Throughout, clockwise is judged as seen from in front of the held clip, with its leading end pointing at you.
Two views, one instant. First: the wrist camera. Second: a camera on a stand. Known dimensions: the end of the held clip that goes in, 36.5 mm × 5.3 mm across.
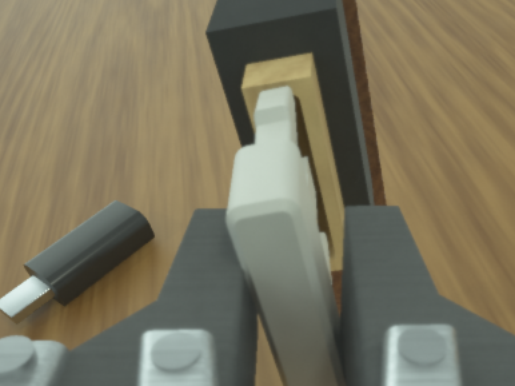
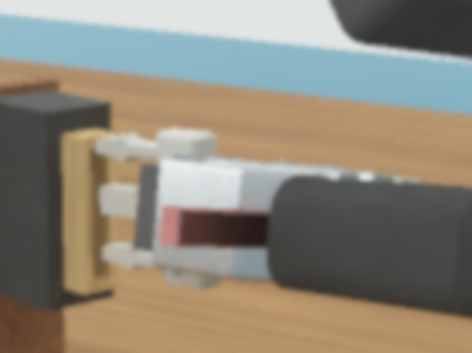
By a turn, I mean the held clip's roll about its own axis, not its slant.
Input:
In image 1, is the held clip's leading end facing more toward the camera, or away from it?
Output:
away

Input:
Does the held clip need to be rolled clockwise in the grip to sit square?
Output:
no
